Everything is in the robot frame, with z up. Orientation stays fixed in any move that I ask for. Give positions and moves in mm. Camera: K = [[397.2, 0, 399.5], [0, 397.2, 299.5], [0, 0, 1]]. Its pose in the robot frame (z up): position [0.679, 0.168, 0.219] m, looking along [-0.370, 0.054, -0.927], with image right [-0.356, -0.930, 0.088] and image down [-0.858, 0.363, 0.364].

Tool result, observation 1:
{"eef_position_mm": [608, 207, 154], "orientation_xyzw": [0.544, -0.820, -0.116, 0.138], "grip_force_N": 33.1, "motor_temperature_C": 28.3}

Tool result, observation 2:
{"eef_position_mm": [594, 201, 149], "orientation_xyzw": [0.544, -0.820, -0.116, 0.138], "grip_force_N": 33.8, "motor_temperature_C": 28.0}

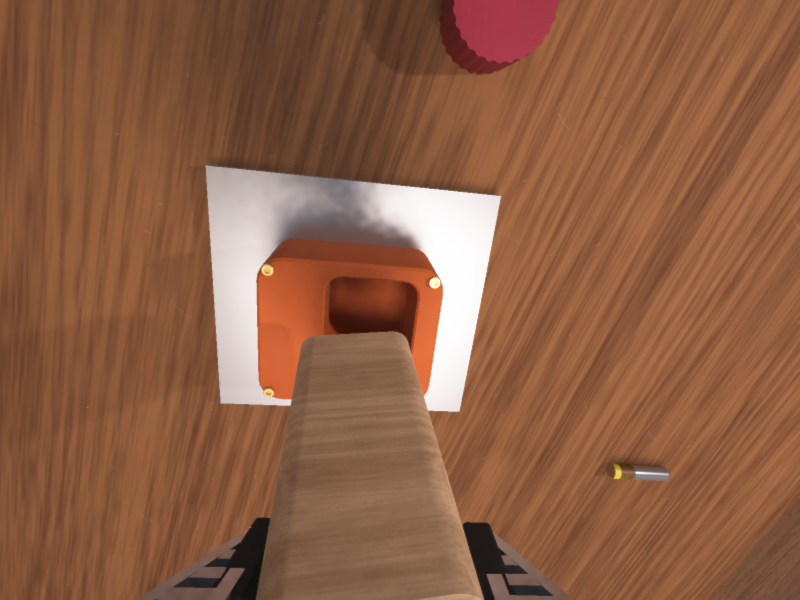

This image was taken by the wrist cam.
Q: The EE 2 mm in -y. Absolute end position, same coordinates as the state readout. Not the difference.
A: [594, 199, 149]
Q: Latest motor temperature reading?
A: 28.0 C
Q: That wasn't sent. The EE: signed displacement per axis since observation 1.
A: [-14, -6, -5]
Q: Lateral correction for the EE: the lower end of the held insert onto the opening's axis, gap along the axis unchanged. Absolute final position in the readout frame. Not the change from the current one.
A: [599, 193, 149]
